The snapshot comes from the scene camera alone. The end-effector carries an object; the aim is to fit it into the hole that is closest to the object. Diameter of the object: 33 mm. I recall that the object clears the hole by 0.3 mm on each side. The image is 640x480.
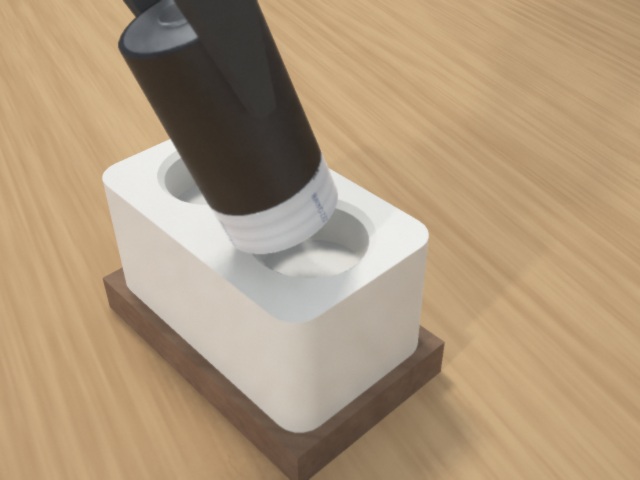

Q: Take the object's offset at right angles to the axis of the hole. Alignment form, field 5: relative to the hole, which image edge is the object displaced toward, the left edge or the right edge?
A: Left edge

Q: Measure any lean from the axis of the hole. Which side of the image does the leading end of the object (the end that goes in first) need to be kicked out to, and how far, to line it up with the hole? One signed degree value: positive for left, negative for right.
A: 19°

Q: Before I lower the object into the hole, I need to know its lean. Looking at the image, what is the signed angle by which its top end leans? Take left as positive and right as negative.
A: 19°

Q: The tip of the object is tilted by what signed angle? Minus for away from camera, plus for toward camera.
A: -2°

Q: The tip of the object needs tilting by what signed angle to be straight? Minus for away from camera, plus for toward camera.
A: +2°

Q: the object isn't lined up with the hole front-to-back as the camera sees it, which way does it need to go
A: back, away from the camera

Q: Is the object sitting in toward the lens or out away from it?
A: in

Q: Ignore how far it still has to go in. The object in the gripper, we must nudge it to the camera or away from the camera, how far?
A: Away from the camera, 4 mm.
